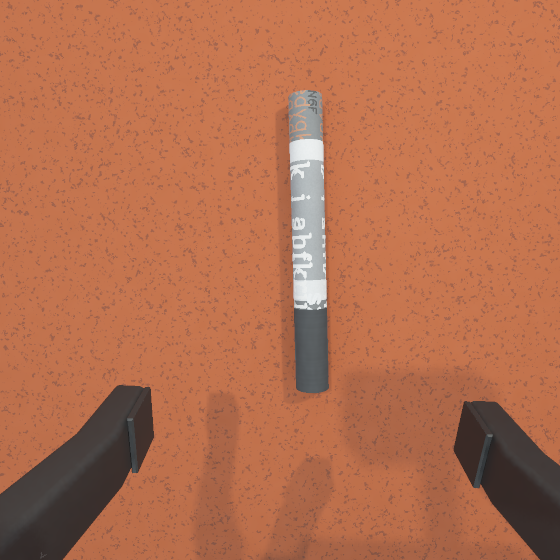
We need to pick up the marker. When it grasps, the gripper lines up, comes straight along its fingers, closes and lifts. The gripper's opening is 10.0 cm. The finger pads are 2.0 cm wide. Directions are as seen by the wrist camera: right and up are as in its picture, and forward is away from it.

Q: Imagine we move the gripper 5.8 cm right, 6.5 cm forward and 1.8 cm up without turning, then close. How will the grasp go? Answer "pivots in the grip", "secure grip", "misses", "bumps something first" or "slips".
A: bumps something first

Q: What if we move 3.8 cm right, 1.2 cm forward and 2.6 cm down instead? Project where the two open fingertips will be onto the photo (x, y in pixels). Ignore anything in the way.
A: (270, 473) and (551, 486)

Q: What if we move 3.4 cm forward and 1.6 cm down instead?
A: (178, 424) and (422, 435)

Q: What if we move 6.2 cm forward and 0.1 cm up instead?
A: (193, 368) and (401, 377)

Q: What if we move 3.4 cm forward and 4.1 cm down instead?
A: (178, 486) and (422, 497)
